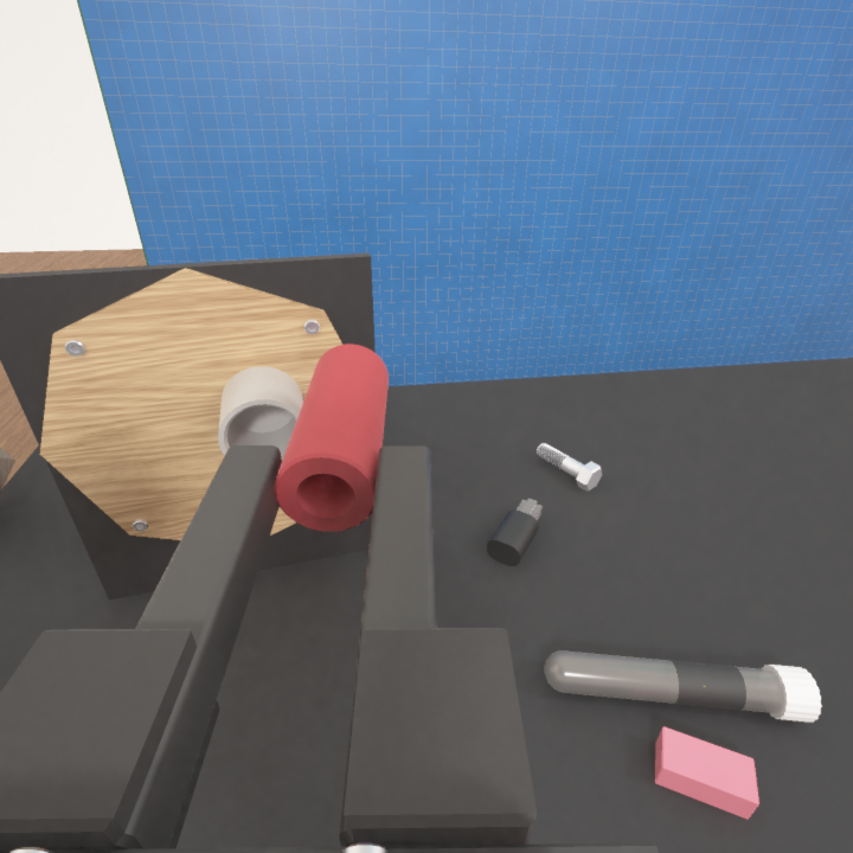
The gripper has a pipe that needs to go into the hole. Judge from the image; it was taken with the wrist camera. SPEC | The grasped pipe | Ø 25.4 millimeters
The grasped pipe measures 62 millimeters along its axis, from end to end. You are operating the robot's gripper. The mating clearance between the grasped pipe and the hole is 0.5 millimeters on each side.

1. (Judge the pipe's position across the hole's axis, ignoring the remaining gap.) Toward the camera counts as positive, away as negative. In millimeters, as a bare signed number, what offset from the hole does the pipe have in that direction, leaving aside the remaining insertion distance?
24

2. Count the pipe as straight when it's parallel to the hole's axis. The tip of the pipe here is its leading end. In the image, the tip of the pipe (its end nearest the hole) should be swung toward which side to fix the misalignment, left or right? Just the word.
left

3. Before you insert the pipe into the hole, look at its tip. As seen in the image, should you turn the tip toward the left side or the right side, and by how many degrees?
The left side, 15 degrees

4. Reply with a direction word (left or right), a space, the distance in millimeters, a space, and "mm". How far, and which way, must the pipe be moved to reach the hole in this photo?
left 34 mm
